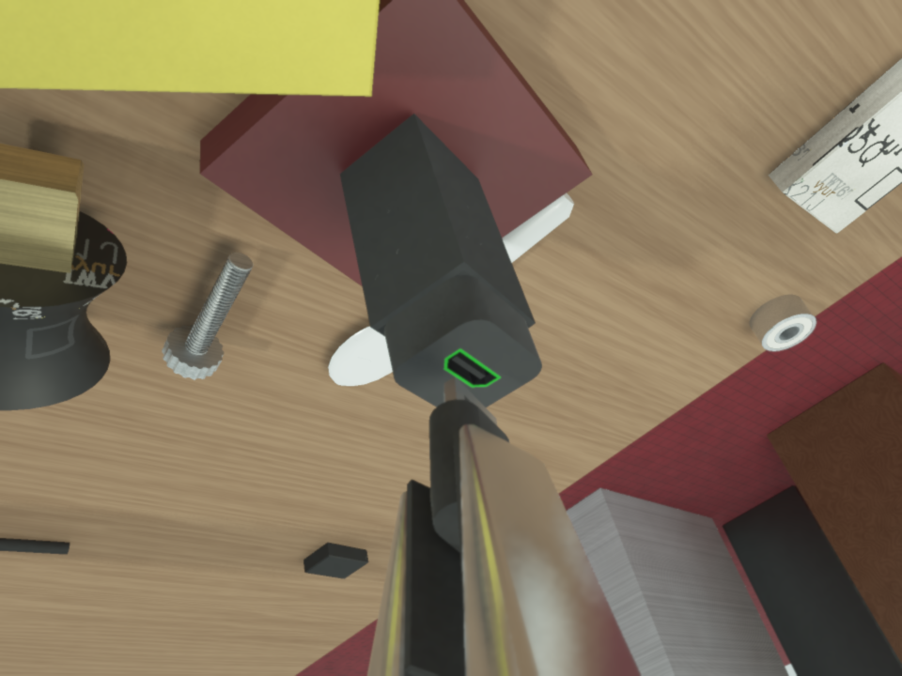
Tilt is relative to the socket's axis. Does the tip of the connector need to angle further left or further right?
Further left
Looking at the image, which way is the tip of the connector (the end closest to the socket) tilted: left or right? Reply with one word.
right
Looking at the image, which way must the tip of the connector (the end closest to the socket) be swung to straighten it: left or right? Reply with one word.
left
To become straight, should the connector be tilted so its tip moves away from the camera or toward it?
It should be tilted so its tip moves toward the camera.
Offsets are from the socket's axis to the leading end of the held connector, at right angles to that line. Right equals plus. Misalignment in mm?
-2 mm
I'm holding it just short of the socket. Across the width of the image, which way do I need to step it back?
To the right.
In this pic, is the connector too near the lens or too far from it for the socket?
Too near
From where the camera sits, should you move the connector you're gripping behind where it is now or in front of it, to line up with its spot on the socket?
Behind
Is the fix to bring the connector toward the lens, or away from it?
Away from the lens, 5 mm.
